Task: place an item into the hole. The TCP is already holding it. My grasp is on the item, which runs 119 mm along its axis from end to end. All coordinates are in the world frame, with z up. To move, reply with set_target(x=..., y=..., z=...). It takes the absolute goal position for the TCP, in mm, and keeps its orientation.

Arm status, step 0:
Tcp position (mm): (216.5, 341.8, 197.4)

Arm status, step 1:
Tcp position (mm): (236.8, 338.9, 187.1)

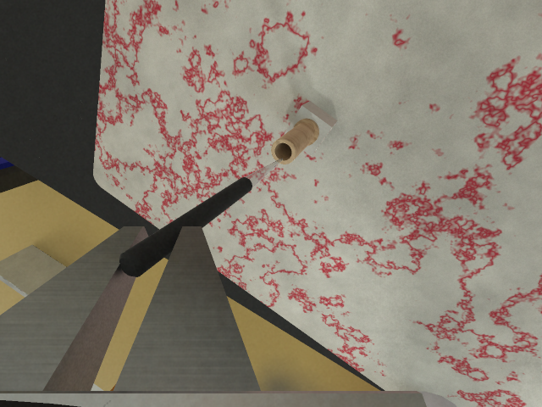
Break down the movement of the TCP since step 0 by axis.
(20.3, -2.9, -10.3)
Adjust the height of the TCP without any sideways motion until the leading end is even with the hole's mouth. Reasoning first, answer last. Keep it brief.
Now at (236.8, 338.9, 187.1)
Move by (0.0, 0.0, -2.2)
x: 236.8 + 0.0 = 236.8
y: 338.9 + 0.0 = 338.9
z: 187.1 - 2.2 = 184.9
So: set_target(x=236.8, y=338.9, z=184.9)
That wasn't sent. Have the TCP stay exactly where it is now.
set_target(x=236.8, y=338.9, z=187.1)
